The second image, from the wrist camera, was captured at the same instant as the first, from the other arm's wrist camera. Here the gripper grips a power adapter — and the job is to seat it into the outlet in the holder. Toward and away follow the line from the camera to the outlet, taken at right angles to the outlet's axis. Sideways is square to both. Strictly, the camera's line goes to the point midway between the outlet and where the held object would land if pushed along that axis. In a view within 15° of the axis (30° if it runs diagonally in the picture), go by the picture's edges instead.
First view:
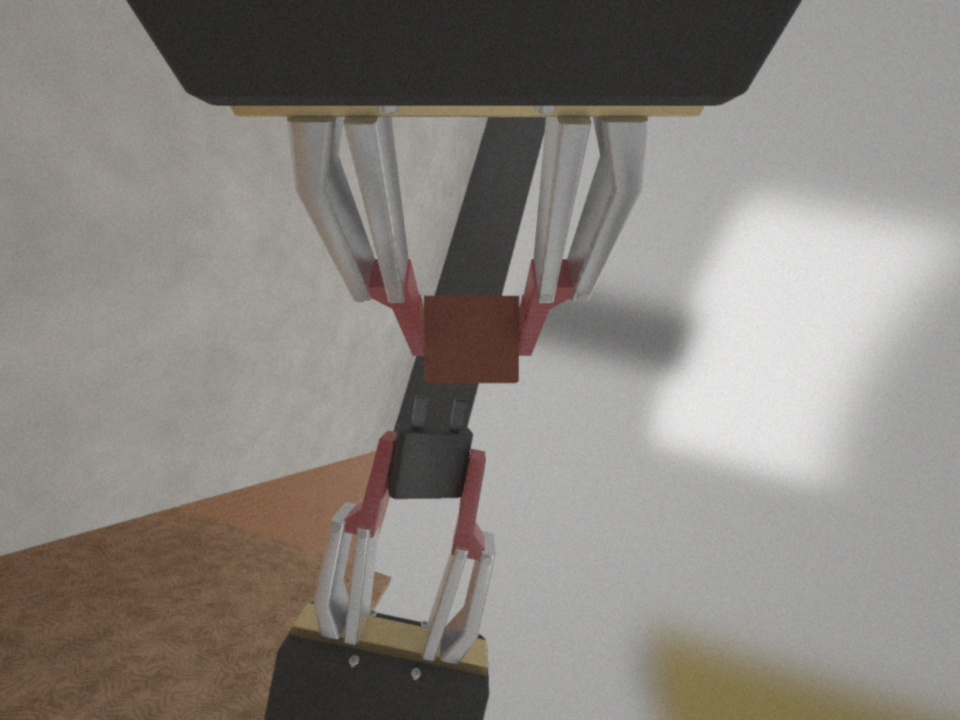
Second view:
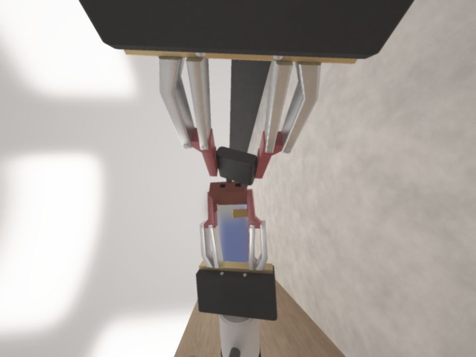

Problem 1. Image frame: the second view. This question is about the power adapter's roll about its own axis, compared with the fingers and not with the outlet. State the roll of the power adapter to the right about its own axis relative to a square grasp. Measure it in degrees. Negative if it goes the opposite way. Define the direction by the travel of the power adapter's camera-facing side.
-19
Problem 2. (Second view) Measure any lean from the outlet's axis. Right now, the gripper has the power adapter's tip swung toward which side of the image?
Left
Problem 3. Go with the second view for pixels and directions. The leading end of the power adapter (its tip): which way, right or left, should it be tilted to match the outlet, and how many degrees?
Right, 11°
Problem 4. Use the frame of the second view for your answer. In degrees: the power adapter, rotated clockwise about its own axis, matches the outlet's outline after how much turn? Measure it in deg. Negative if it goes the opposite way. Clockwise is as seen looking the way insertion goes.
-18
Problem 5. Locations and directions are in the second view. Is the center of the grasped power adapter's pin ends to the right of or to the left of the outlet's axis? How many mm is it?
8.7 mm right
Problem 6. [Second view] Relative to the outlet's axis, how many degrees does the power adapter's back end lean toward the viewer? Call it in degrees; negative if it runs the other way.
0
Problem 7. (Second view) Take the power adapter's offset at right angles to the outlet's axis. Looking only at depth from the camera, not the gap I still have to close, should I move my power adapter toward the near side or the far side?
Toward the far side.
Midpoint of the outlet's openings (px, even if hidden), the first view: (462,381)
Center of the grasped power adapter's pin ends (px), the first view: (441,398)
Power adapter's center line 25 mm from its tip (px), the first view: (434,440)
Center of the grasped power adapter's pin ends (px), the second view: (237,184)
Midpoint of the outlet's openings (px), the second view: (230,185)
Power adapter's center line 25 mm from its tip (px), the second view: (236,173)
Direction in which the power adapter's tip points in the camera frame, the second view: [0.03, 0.56, 0.83]
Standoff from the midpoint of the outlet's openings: 9.0 mm
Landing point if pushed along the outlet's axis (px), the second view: (238,187)
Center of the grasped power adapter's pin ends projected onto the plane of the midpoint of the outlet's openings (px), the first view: (441,381)
